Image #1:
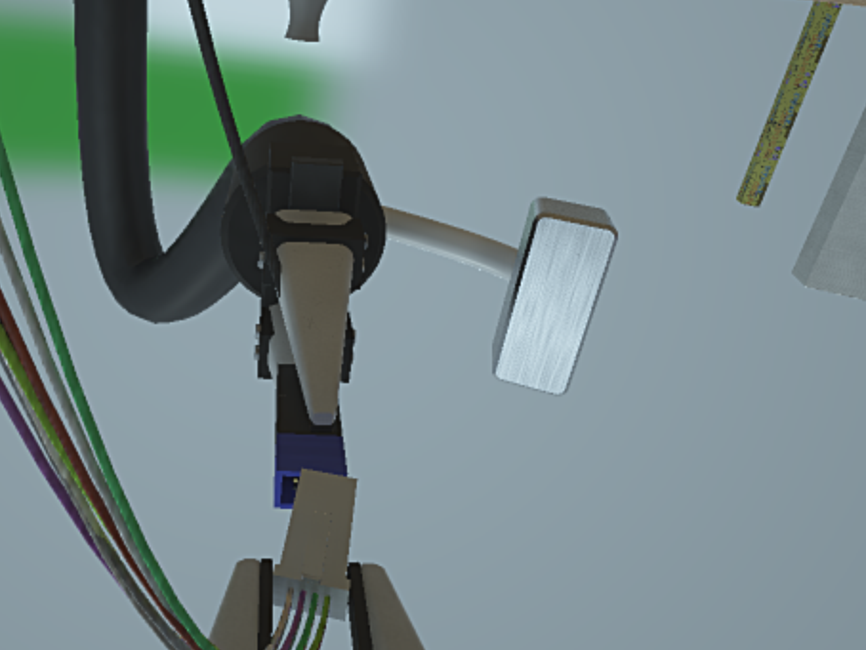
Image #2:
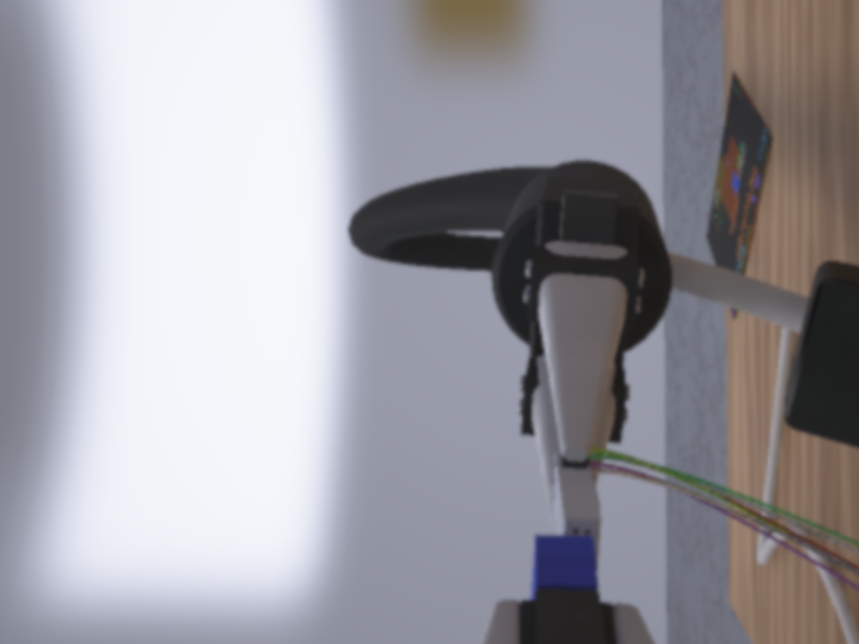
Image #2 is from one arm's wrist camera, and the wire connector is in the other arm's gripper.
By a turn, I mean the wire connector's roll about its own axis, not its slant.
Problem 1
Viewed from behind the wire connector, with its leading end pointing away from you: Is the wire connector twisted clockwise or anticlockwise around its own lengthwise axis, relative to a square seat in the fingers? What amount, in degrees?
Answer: 0°
